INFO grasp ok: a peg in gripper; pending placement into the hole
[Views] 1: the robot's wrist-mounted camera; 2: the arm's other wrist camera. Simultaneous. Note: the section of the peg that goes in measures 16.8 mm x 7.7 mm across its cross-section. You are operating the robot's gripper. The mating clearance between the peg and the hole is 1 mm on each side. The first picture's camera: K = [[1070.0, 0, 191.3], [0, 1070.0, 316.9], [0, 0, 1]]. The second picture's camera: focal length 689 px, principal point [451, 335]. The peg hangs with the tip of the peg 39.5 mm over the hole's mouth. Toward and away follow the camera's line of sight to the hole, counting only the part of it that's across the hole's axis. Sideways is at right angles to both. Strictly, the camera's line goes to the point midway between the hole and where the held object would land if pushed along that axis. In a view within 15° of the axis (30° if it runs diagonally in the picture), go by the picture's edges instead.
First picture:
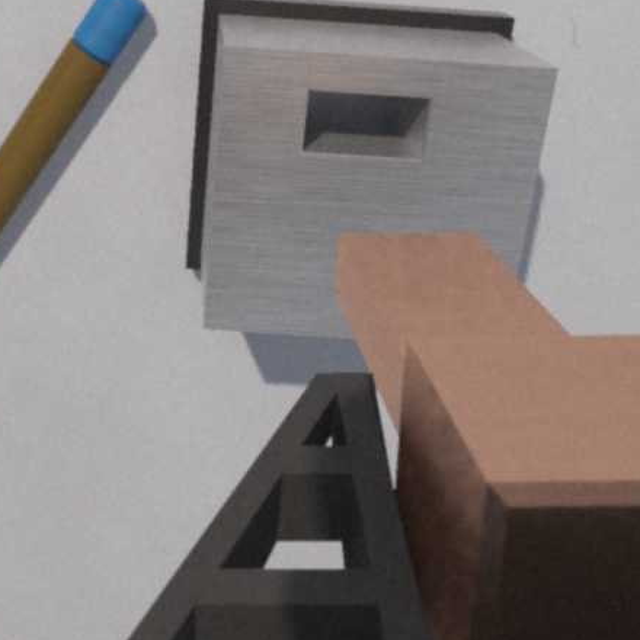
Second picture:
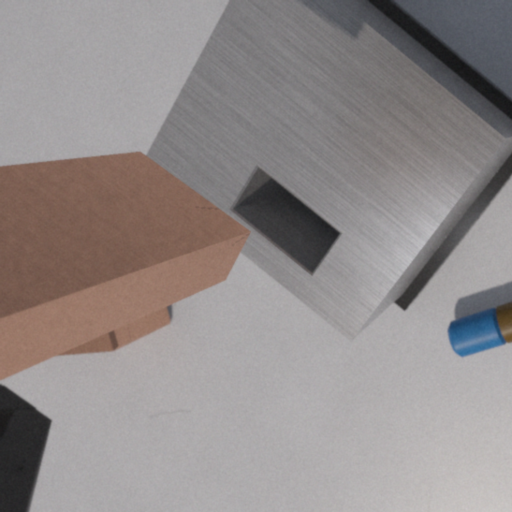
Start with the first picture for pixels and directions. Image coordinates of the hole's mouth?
[365, 125]

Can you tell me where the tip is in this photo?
[404, 262]

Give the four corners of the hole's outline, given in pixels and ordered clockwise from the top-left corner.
[309, 90], [430, 98], [421, 160], [302, 152]

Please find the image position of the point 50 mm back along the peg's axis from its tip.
[533, 456]

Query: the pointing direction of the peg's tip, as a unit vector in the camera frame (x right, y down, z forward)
[-0.02, -0.36, 0.93]

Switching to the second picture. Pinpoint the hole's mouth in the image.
[285, 221]

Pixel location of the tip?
[183, 216]

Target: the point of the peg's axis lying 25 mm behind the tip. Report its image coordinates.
[20, 259]

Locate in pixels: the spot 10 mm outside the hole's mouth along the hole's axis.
[259, 229]

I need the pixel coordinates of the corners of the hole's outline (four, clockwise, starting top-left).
[257, 167], [339, 233], [311, 273], [231, 209]

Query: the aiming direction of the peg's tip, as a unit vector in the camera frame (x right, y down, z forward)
[0.24, -0.31, 0.92]

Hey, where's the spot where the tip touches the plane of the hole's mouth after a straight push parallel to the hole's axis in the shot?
[308, 185]

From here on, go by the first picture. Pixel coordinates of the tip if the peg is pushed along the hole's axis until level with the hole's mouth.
[358, 176]

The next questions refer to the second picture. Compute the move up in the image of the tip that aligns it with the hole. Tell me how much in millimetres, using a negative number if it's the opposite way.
-5

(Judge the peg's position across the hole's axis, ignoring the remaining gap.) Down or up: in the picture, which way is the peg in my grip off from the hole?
up

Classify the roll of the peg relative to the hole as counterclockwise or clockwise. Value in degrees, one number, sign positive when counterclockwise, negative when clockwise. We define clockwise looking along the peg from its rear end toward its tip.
4

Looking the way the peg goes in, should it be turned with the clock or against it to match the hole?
With it

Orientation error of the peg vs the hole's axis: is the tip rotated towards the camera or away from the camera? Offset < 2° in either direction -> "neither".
towards

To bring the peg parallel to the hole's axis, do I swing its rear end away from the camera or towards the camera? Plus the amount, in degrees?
towards, 2°

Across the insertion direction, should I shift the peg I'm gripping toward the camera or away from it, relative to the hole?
I should shift it away from the camera.

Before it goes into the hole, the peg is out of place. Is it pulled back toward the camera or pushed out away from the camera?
Pulled back

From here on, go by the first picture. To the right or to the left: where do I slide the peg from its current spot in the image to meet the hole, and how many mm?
To the right, 5 mm

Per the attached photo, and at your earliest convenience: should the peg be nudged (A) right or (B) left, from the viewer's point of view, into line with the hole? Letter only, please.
A

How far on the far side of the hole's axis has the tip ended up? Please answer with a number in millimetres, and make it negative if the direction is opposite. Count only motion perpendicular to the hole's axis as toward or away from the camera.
7

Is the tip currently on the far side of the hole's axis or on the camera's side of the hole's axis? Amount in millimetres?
far side, 7 mm
